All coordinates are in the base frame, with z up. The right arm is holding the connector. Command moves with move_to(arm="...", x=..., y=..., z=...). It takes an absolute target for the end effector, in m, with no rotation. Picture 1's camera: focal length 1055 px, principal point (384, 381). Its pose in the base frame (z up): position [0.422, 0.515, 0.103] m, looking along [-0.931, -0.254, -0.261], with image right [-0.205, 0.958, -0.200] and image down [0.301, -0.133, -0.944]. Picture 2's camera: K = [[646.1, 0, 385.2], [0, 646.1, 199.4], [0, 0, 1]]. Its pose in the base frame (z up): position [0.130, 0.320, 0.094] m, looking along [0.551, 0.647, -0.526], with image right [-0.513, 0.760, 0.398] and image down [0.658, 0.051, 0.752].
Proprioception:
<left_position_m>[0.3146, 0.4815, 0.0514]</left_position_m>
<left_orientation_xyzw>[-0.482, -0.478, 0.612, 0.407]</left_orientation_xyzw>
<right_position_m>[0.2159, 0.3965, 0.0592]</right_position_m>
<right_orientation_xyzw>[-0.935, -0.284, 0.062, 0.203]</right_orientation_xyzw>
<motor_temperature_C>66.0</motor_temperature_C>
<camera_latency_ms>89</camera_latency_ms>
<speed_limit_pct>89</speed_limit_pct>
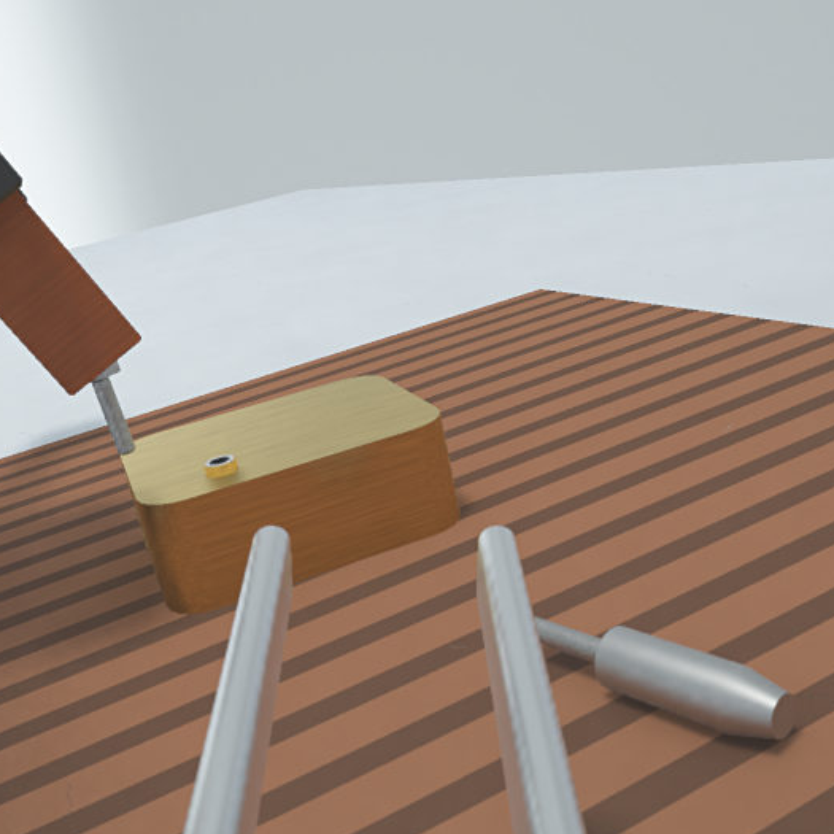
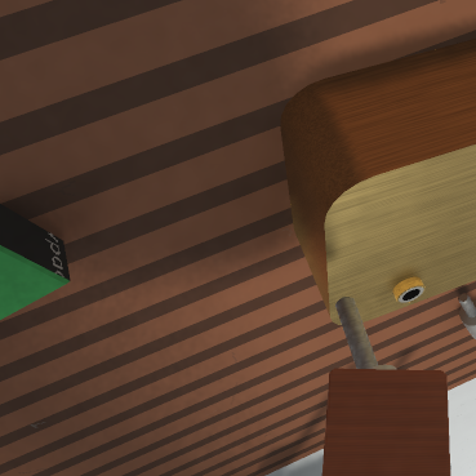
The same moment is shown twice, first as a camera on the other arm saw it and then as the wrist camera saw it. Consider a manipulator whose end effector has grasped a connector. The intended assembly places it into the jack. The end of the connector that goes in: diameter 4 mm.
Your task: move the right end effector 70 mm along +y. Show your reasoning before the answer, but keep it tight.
Now at [0.2159, 0.3965, 0.0592]
Move by [0.0000, 0.0700, 0.0000]
x: 0.2159 + 0.0000 = 0.2159
y: 0.3965 + 0.0700 = 0.4665
z: 0.0592 + 0.0000 = 0.0592
=> move_to(arm="right", x=0.2159, y=0.4665, z=0.0592)
